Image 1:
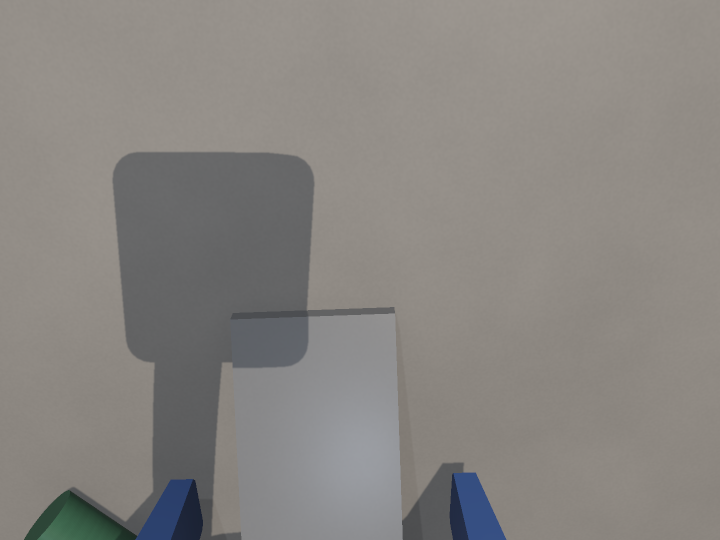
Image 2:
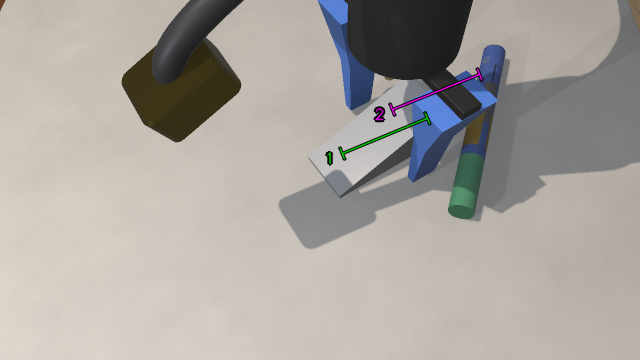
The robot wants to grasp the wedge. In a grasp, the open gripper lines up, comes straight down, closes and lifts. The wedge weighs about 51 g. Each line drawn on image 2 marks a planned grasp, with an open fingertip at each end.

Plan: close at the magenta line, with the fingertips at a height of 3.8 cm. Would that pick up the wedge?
No

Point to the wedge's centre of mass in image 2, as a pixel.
(388, 132)
